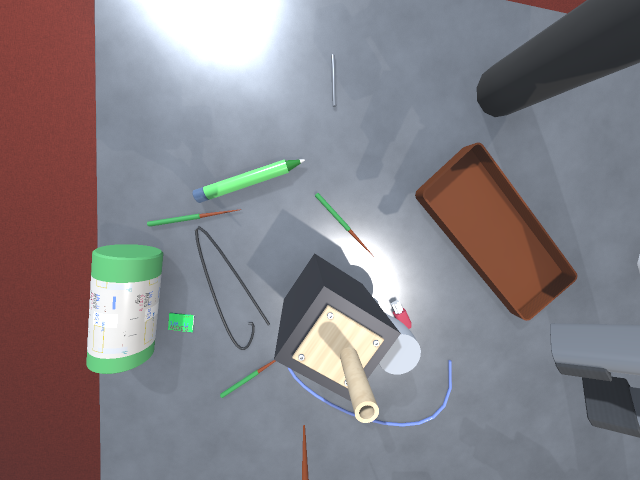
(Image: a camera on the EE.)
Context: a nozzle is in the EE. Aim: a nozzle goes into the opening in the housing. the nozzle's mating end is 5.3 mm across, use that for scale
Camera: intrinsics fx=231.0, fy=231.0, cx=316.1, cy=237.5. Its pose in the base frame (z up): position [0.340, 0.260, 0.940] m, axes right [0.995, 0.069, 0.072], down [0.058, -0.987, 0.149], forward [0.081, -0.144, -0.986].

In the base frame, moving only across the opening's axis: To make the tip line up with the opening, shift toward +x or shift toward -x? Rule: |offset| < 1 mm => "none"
+x

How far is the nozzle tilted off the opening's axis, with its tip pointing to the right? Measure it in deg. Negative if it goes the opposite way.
0.0

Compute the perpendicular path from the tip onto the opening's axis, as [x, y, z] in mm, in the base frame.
[39.3, -5.1, 0.0]

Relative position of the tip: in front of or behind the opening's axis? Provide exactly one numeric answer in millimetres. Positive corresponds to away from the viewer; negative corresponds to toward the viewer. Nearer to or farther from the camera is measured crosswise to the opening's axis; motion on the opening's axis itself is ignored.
-14.1

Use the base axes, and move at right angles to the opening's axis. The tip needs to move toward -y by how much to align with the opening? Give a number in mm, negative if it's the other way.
5.1

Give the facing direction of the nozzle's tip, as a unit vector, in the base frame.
[0.00, 0.01, -1.00]

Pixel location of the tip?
[304, 425]

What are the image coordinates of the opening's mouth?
[366, 412]

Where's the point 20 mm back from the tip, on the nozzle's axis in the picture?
[305, 467]

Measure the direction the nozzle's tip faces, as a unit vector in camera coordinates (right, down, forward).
[-0.07, -0.16, 0.98]

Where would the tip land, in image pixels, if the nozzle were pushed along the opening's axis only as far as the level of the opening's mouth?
[303, 404]

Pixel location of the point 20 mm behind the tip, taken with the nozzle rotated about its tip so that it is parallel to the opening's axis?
[304, 467]
